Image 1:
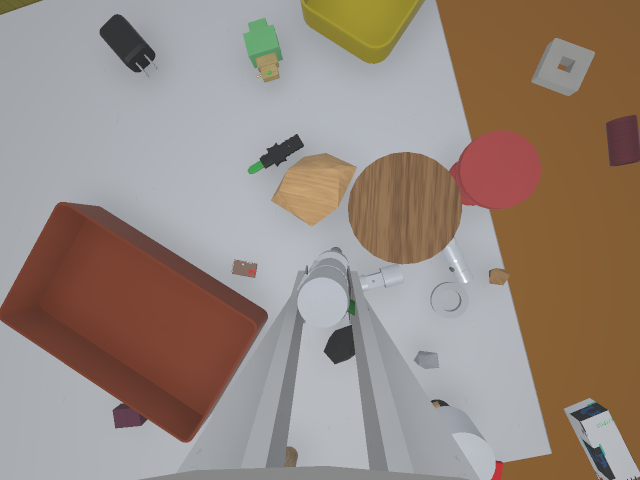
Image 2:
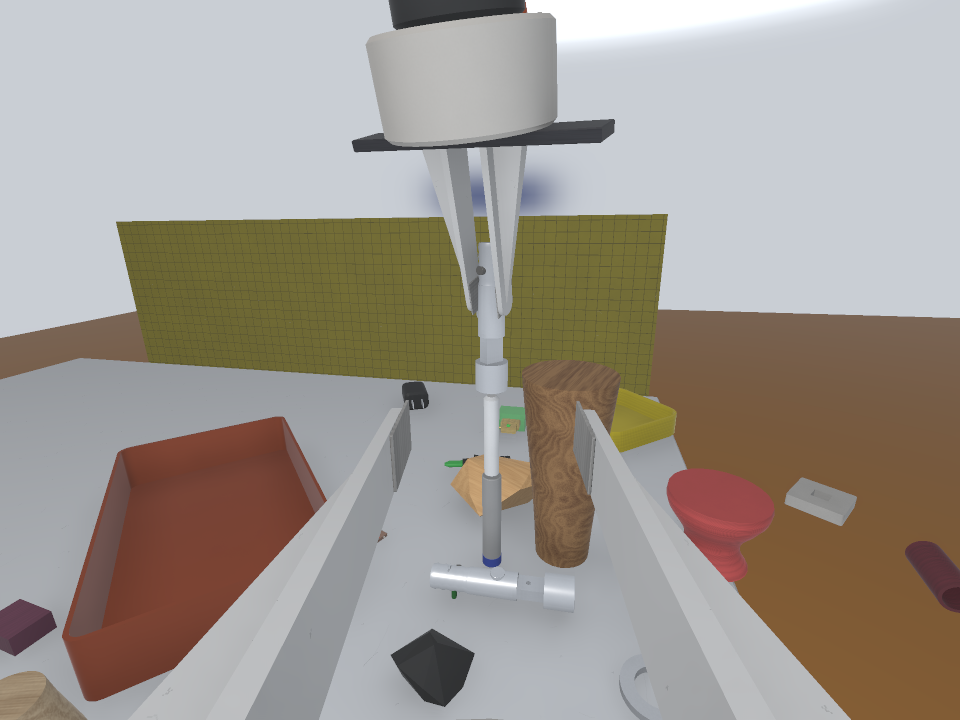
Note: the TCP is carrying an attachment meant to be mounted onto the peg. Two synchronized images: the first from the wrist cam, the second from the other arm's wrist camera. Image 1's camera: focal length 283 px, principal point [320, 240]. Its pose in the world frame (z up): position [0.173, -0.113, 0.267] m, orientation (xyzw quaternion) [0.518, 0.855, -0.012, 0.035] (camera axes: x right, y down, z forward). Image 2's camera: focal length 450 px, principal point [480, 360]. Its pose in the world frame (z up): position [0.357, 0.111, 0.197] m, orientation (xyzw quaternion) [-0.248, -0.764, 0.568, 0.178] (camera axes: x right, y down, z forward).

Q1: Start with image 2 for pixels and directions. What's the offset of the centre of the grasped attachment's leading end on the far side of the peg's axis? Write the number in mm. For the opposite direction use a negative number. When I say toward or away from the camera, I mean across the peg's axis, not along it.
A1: 0.2
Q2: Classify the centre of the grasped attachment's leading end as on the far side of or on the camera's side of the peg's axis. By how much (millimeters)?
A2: Far side, 0.2 mm
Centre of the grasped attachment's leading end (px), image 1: [331, 266]
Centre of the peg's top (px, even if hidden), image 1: [332, 266]
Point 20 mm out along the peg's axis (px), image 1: [331, 270]
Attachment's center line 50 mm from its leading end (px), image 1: [328, 279]
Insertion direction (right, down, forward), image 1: [0.07, -0.02, 1.00]
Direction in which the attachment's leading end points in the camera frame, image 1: [0.07, -0.02, 1.00]
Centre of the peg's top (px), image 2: [491, 395]
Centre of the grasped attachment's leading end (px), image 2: [491, 388]
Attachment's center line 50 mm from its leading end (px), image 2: [491, 312]
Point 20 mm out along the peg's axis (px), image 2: [491, 366]
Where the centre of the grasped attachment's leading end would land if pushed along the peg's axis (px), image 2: [491, 395]
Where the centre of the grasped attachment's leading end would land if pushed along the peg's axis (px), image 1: [332, 266]
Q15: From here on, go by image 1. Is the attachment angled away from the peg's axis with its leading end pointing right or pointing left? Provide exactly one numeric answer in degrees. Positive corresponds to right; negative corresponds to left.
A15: 0
